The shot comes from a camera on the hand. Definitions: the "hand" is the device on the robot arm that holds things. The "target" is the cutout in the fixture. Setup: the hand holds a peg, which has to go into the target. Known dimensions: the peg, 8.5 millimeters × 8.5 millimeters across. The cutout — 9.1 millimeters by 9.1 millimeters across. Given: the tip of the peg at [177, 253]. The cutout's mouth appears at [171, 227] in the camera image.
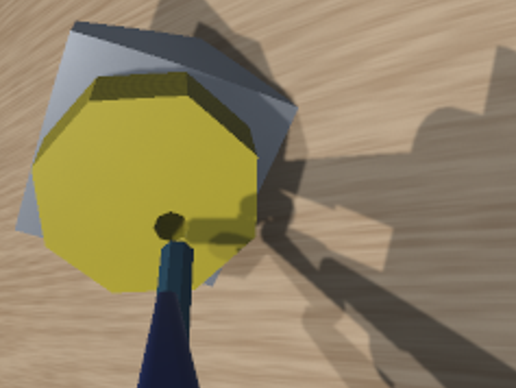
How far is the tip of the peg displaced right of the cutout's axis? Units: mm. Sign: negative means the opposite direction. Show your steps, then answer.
Leading end at [177, 253], cutout at [171, 227]
Gap along the axis ≈ 10.5 mm
Pushed straight in, it lands at [177, 233]
Its miss has a component of 5.8 px right
Scale that way ≈ 3.6 px/mm
Offset = 5.8 / 3.6 = 1.6 mm
So: 1.6
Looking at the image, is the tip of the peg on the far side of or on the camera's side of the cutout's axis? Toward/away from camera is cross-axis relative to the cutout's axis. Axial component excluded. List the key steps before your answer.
Leading end at [177, 253], cutout at [171, 227]
Gap along the axis ≈ 10.5 mm
Pushed straight in, it lands at [177, 233]
Its miss has a component of 6.3 px away from the camera
Scale that way ≈ 3.08 px/mm
Offset = 6.3 / 3.08 = 2.0 mm
So: Far side
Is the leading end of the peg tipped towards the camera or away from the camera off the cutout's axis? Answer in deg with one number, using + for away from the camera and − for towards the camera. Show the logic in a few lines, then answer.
Leading end at [177, 253]
10 mm back along its center line: [175, 277]
If it were straight, that would be at [177, 275]
The difference has a component of 2.6 px away from the camera
At about 3.23 px/mm, that's 2.6 / 3.23 = 0.8 mm
Its tail end leans asin(0.8 / 10) = 5° that way, so its leading end points towards the camera
So: -5
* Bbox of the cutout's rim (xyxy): [154, 212, 188, 241]
